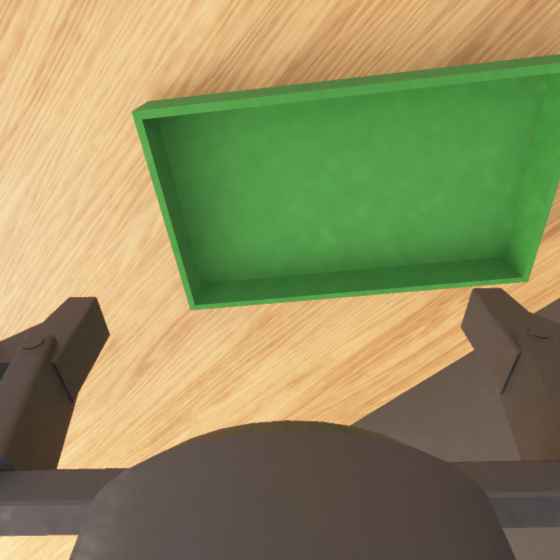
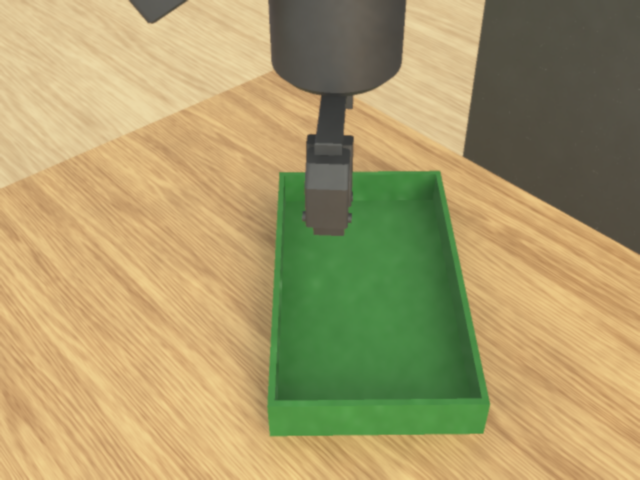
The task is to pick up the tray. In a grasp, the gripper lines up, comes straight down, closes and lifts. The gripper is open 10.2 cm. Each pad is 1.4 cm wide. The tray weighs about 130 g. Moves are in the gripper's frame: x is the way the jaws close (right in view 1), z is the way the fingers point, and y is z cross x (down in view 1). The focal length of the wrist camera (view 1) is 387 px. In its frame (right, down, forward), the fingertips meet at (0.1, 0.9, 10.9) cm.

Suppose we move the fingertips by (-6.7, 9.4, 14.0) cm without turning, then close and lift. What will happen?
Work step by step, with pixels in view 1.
Open fingertips: (119, 296) and (261, 292)
Their height above the table: 0.5 cm
Way in: a finger hits the tray at (261, 304).
Answer: A finger hits the tray on the way in.
